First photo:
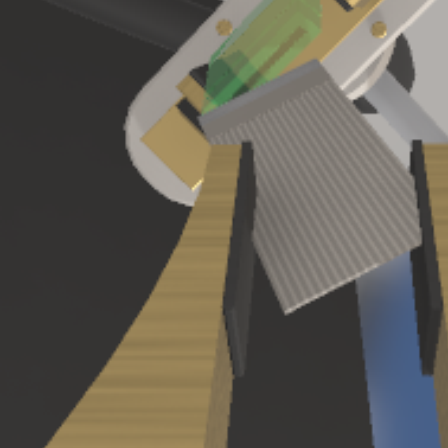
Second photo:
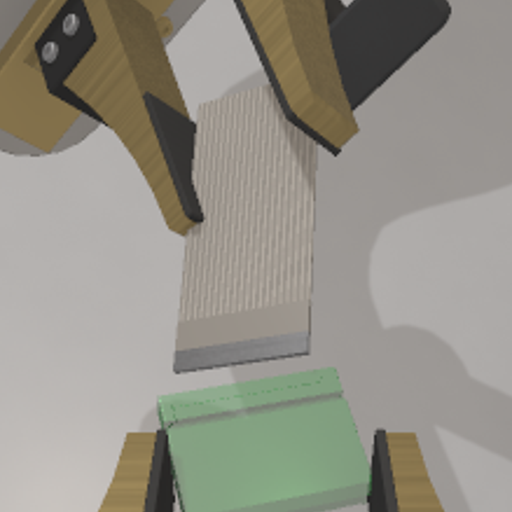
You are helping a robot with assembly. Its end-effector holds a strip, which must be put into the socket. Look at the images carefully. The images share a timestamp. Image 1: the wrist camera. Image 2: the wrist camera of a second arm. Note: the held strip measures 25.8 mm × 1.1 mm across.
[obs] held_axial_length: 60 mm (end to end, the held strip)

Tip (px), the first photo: (257, 89)
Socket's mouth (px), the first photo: (259, 73)
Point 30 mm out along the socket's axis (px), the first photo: (252, 166)
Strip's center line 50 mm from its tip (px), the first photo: (344, 229)
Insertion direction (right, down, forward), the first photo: [-0.02, -0.67, 0.75]
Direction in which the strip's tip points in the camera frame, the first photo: [-0.32, -0.54, 0.78]
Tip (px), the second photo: (239, 363)
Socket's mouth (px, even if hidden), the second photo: (247, 391)
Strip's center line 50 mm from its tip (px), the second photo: (254, 129)
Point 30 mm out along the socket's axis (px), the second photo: (207, 256)
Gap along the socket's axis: 5.8 mm
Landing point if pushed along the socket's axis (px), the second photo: (247, 391)
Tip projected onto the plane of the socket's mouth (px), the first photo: (259, 73)
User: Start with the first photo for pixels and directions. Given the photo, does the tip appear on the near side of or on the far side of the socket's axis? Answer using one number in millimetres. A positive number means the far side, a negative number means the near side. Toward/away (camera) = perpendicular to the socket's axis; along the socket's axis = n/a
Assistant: 0.0
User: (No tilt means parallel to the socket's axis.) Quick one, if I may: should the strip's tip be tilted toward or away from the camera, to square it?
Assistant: Toward
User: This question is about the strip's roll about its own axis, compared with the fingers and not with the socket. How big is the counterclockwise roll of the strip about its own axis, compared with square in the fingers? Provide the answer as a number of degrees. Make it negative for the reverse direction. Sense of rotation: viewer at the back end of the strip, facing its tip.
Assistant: 20
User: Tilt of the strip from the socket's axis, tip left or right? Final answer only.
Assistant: Left
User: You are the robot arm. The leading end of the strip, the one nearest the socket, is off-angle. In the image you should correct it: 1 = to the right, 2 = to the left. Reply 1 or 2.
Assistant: 1
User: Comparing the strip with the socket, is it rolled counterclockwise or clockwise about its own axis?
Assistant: Clockwise
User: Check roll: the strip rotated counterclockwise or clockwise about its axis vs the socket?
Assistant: Clockwise
